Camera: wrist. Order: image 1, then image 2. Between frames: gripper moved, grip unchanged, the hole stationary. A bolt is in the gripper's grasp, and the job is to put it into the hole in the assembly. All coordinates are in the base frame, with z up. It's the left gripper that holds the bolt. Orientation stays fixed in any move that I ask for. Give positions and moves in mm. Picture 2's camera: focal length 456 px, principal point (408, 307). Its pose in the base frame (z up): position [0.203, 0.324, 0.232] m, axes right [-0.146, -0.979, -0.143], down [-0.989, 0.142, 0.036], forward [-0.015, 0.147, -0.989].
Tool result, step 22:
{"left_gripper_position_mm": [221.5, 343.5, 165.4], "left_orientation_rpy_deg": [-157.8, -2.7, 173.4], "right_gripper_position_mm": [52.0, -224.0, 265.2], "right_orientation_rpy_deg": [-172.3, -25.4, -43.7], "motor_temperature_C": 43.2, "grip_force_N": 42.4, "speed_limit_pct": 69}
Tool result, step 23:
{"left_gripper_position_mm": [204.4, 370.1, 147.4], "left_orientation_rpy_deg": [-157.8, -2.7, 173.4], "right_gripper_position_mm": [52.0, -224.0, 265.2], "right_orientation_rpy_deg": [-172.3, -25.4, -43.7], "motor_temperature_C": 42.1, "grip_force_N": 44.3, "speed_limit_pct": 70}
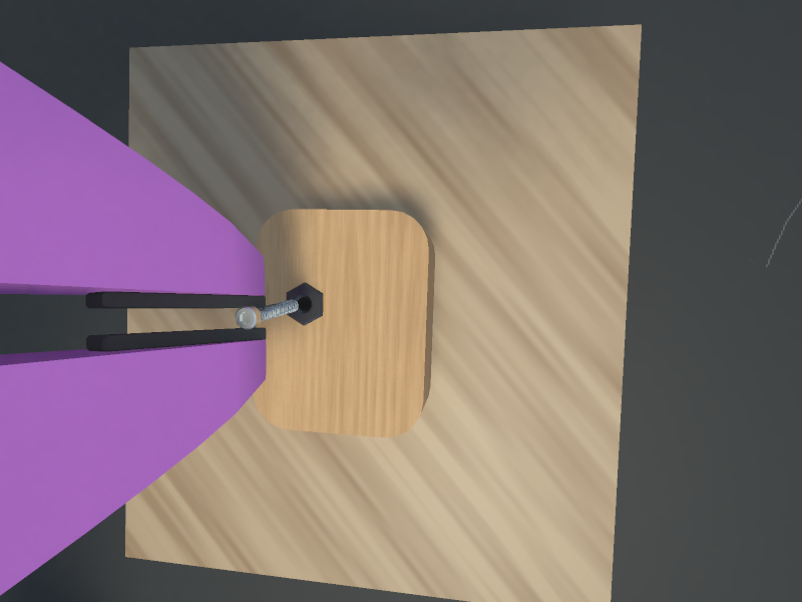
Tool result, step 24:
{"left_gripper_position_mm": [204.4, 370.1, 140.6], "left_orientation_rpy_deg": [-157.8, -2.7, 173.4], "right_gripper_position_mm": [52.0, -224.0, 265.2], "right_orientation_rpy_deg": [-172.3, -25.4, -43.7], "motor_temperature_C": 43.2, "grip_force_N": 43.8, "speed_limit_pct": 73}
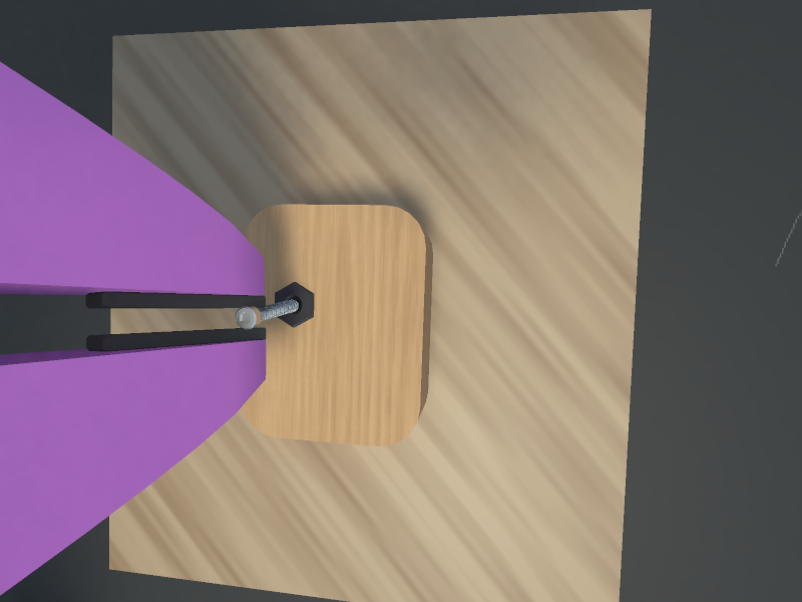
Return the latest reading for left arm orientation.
[-157.8, -2.7, 173.4]
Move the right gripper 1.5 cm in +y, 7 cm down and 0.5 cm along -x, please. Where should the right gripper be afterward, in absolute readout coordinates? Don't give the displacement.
[47.0, -209.0, 195.2]
